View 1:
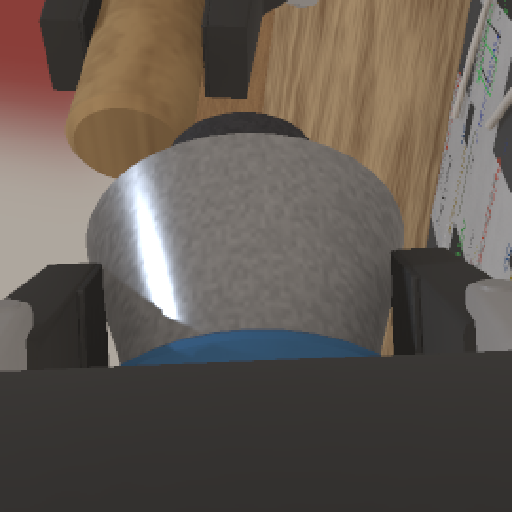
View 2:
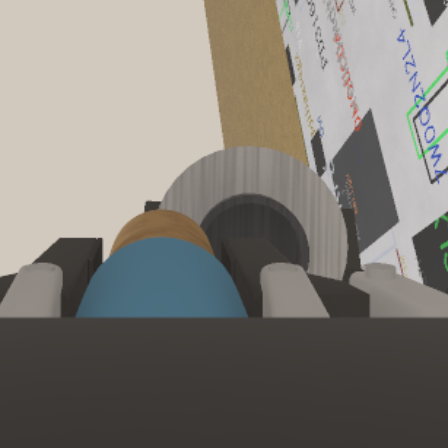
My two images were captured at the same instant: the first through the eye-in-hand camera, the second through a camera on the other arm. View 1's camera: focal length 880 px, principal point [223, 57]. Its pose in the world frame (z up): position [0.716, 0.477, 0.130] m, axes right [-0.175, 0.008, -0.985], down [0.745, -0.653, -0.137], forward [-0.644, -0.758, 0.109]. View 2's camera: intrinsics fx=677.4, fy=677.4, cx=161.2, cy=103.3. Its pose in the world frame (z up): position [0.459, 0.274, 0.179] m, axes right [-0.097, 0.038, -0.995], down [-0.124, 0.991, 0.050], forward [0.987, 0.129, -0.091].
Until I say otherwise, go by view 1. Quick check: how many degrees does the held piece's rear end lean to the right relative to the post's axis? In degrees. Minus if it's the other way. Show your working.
Leading end at [241, 168]
30 mm back along its center line: [247, 298]
If it were straight, that would be at [229, 305]
The difference has a component of 15.8 px to the right
At about 6.03 px/mm, that's 15.8 / 6.03 = 2.6 mm
Its rear end leans asin(2.6 / 30) = 5° that way, so its leading end points to the left
Answer: 5
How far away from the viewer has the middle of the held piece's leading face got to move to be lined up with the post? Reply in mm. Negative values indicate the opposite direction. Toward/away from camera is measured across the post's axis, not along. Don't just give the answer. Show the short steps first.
View 1: leading end at [241, 168], post at [126, 146]
View 2: leading end at [251, 253], post at [161, 258]
Let g be the gap along the axis, d the offset away from view 1's camera, and s the offset to the right in view 1
s ≈ 22.6 mm
In view 1 it looks -0.3 mm out along the axis: 0.75 g + 0.66 d - 0.06 s = -0.3
In view 2 it looks 1.3 mm out along the axis: 0.22 g + 0.96 d + 0.15 s = 1.3
Solving: g = 4.2 mm, d = -3.1 mm
Answer: 3.1
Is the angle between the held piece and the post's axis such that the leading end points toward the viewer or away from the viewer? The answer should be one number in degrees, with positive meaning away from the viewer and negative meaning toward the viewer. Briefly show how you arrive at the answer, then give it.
Leading end at [241, 168]
30 mm back along its center line: [247, 298]
If it were straight, that would be at [229, 305]
The difference has a component of 8.5 px toward the viewer
At about 3.41 px/mm, that's 8.5 / 3.41 = 2.5 mm
Its rear end leans asin(2.5 / 30) = 5° that way, so its leading end points away from the viewer
Answer: 5
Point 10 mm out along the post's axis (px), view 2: [161, 250]
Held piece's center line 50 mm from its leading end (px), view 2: [246, 230]
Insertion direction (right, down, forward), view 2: [0.00, 0.00, -1.00]
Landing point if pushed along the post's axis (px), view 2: [253, 256]
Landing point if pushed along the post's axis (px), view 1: [242, 153]
